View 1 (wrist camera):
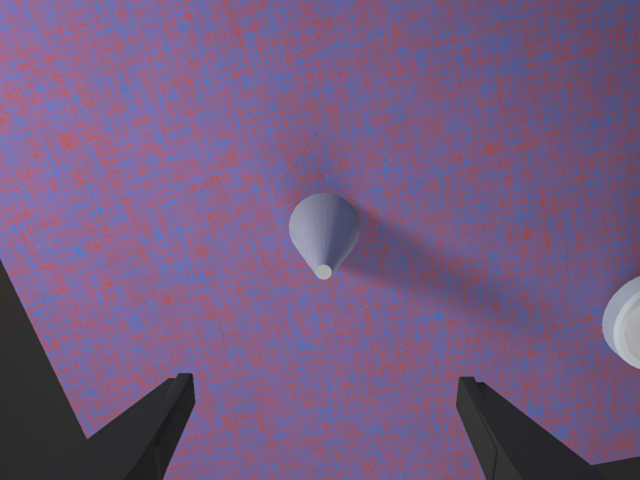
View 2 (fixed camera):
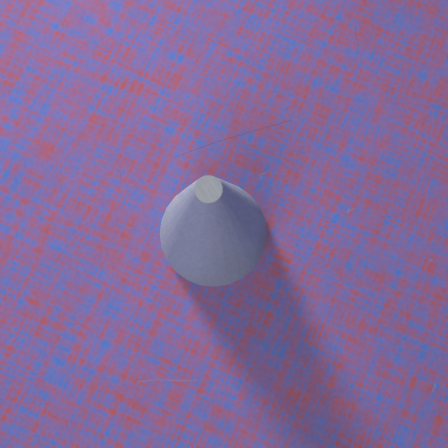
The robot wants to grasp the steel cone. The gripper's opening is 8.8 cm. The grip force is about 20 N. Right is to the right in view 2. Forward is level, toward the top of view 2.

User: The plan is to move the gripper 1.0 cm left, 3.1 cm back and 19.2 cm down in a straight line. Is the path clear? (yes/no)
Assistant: yes
